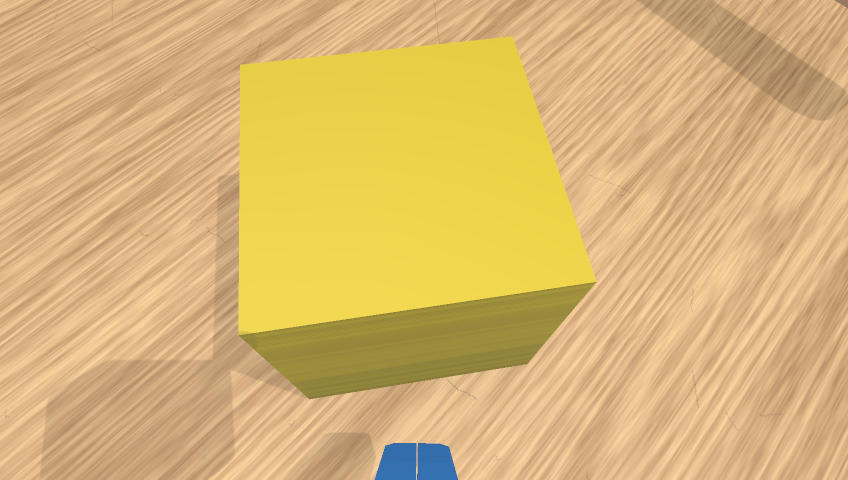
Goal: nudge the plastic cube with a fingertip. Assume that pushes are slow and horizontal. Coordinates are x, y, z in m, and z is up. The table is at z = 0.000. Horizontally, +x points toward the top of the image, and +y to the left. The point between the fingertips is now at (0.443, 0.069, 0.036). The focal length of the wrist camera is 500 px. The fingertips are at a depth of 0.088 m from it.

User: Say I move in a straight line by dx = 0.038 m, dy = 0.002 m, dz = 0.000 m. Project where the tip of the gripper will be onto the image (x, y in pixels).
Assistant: (407, 259)

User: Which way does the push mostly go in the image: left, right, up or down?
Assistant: up

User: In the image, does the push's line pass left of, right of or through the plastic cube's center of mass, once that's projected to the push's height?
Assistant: Through it

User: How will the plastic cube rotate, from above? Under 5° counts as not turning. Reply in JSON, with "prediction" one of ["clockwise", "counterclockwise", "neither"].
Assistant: {"prediction": "neither"}

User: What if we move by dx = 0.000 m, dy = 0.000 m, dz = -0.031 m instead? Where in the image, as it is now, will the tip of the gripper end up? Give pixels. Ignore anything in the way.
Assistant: (416, 464)

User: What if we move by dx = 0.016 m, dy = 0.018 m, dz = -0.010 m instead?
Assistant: (329, 372)

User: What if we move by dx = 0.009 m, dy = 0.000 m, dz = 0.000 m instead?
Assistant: (417, 404)

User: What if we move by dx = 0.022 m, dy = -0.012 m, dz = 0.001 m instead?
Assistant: (480, 330)
